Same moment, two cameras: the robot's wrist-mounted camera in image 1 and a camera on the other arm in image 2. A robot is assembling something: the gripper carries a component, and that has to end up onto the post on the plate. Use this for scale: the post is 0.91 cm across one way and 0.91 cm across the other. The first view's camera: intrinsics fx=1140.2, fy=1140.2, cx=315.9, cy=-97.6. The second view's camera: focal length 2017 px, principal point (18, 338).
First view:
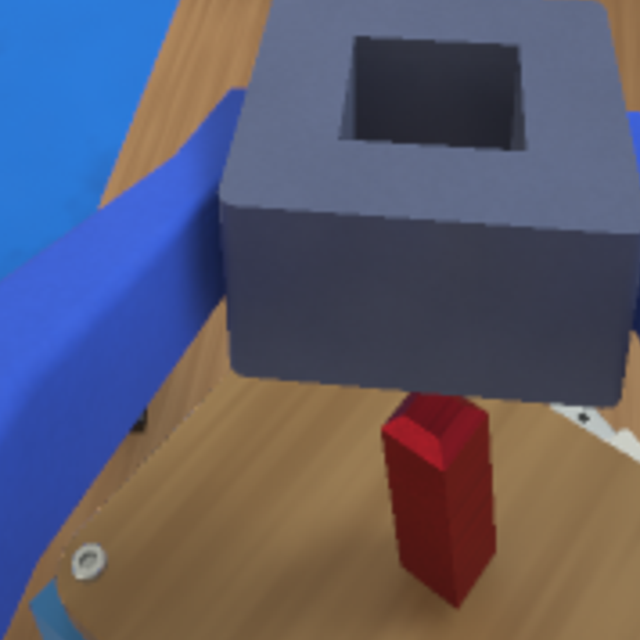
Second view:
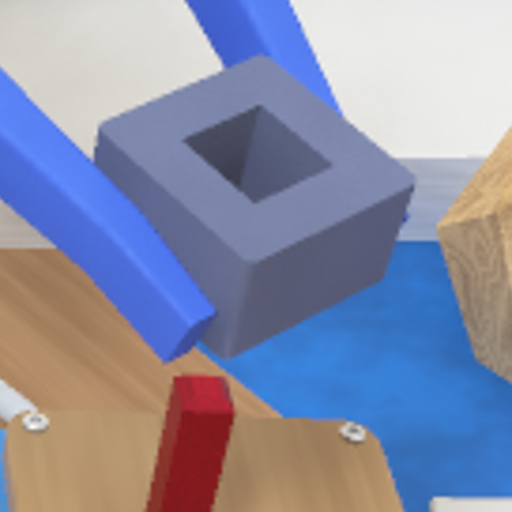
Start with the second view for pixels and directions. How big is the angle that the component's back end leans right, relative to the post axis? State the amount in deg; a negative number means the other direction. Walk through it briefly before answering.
Leading end at (231, 251)
20 mm back along its center line: (257, 155)
If it were straight, that would be at (255, 144)
The difference has a component of 3.8 px right
At about 6.63 px/mm, that's 3.8 / 6.63 = 0.6 mm
Its back end leans asin(0.6 / 20) = 2° that way, so its leading end points left
So: 2
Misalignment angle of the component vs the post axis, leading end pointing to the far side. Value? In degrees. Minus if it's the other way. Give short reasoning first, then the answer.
Leading end at (231, 251)
20 mm back along its center line: (257, 155)
If it were straight, that would be at (255, 144)
The difference has a component of 9.6 px to the near side
At about 3.41 px/mm, that's 9.6 / 3.41 = 2.8 mm
Its back end leans asin(2.8 / 20) = 8° that way, so its leading end points to the far side
So: 8
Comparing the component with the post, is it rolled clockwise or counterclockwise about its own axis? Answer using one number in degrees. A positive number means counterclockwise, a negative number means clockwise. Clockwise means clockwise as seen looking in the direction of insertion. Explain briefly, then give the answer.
Across its leading end, its midline runs from (159, 186) to (308, 319)
Matched to the post, that would run from (216, 176) to (248, 332)
So it's rolled about 34° counterclockwise
So: 34
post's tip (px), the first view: (433, 410)
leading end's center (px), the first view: (427, 251)
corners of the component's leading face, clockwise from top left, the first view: (282, 132), (586, 152), (623, 413), (226, 377)
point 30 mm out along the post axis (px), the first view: (415, 235)
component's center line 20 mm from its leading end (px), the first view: (433, 94)
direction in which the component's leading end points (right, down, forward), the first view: [0.01, 0.89, 0.46]
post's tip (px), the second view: (206, 385)
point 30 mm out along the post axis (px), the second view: (239, 237)
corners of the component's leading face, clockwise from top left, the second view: (75, 224), (239, 150), (388, 278), (223, 364)
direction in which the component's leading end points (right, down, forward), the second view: [-0.11, 0.69, 0.71]
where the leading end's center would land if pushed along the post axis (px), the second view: (201, 386)
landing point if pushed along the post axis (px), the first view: (442, 411)
